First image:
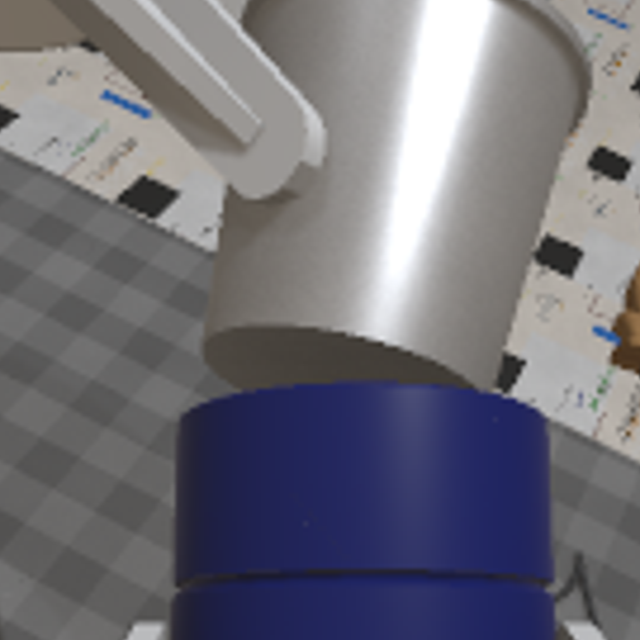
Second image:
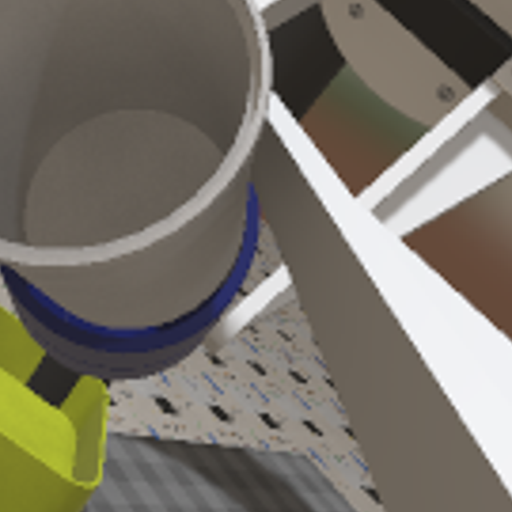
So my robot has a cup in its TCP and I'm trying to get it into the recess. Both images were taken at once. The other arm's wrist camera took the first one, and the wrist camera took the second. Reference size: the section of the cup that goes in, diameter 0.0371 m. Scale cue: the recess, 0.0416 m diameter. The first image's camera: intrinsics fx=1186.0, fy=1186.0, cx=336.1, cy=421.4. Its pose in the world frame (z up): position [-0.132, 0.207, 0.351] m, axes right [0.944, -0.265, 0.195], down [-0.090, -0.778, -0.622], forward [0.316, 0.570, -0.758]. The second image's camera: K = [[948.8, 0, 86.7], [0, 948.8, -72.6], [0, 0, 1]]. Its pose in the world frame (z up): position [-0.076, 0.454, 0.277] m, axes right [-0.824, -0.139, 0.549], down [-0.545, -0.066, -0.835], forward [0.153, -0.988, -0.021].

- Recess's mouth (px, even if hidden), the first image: (361, 425)
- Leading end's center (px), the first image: (343, 384)
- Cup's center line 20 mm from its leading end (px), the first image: (374, 243)
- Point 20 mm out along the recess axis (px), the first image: (361, 274)
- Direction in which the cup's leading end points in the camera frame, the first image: [-0.21, 0.94, -0.28]
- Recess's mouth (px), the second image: (123, 205)
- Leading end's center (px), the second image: (130, 209)
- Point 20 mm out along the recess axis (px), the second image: (127, 169)
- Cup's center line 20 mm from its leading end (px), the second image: (109, 159)
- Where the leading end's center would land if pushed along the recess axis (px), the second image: (129, 218)
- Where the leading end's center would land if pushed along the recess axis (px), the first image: (343, 426)
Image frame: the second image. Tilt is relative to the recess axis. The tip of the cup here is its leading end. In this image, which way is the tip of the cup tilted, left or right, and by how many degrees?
Right, 10.9 degrees
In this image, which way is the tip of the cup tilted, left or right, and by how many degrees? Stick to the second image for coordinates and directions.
Right, 10.9 degrees
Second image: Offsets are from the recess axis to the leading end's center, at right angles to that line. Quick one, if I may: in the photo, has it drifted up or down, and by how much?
Down, 2.2 mm
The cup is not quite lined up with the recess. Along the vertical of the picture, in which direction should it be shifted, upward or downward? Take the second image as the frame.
Upward
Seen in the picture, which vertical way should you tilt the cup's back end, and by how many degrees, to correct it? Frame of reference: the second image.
Down, 6.5°
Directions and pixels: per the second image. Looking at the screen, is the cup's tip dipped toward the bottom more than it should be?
Yes
